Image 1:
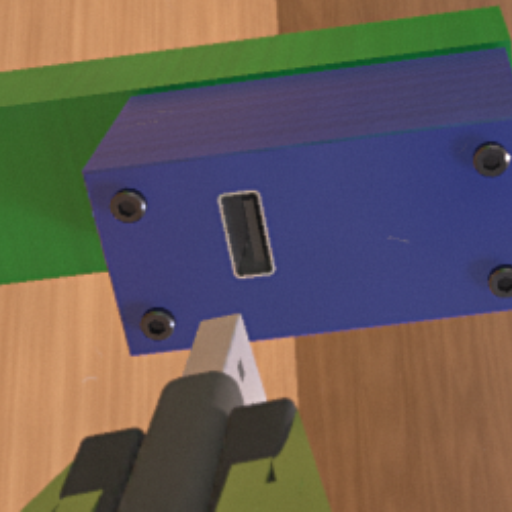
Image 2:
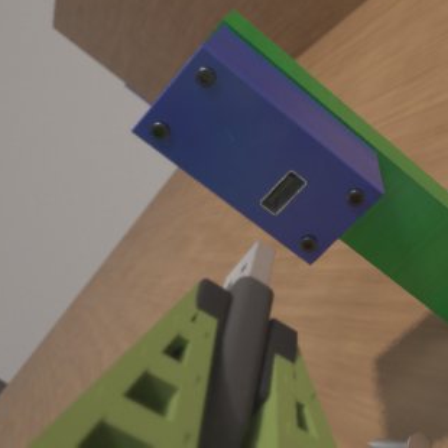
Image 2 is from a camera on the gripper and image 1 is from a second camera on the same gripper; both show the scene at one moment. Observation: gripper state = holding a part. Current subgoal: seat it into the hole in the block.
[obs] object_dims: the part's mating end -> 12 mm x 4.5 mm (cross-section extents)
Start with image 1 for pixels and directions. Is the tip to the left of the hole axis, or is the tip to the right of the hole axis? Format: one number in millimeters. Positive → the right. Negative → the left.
2.5
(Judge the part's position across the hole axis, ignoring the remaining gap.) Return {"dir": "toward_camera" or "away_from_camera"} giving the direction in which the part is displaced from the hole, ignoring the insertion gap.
{"dir": "toward_camera"}
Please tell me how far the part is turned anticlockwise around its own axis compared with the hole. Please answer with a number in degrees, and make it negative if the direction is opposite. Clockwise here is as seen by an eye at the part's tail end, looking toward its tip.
5
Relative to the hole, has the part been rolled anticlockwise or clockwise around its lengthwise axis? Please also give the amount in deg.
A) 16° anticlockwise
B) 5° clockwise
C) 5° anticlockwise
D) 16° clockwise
C
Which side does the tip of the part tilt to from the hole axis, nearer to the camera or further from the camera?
Further
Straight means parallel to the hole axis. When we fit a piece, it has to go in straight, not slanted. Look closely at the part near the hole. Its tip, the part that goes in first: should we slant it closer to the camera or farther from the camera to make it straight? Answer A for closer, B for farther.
A
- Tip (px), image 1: (235, 364)
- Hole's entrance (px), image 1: (246, 234)
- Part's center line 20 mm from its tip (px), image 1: (200, 496)
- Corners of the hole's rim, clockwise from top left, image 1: (219, 196), (257, 191), (273, 272), (237, 276)
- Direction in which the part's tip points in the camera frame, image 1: [0.00, -0.27, 0.96]
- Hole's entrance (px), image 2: (283, 193)
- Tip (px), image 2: (251, 264)
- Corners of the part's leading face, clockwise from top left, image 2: (258, 239), (276, 250), (244, 288), (226, 277)
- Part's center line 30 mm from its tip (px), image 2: (216, 390)
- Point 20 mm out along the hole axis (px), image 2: (275, 235)
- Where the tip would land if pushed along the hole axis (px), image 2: (268, 190)
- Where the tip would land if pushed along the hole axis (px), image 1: (269, 219)
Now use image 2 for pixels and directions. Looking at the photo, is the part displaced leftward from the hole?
Yes
